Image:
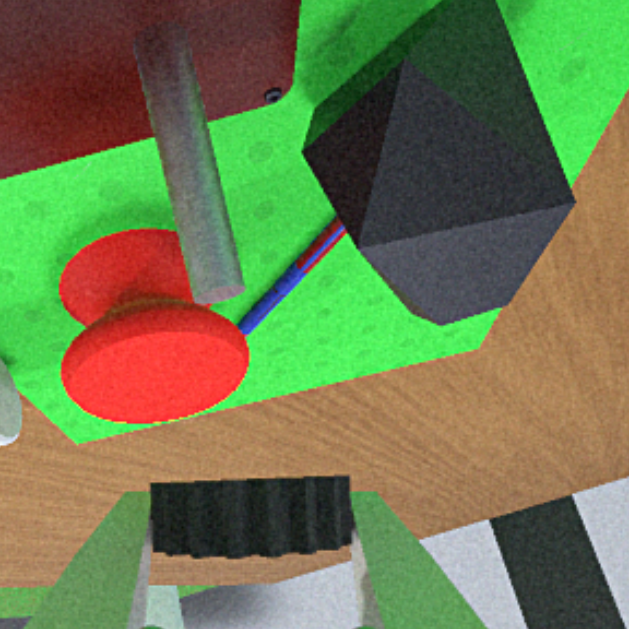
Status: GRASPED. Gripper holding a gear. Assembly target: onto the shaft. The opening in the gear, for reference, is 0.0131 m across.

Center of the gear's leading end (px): (249, 479)
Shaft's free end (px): (219, 295)
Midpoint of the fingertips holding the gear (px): (250, 495)
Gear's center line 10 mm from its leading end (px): (251, 521)
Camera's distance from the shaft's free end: 13.3 cm
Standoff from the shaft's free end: 42 mm
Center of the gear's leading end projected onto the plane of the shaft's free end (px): (207, 300)
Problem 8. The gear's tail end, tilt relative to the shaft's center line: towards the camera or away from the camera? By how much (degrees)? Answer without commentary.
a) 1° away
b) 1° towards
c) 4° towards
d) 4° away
c
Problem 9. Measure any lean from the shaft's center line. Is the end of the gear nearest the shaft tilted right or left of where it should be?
right
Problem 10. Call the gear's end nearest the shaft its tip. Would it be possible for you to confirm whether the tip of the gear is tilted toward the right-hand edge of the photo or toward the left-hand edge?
It is tilted toward the right-hand edge.
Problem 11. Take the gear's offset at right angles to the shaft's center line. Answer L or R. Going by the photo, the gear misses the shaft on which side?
L
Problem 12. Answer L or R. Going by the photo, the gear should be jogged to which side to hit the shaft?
R
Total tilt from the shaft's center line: 12°
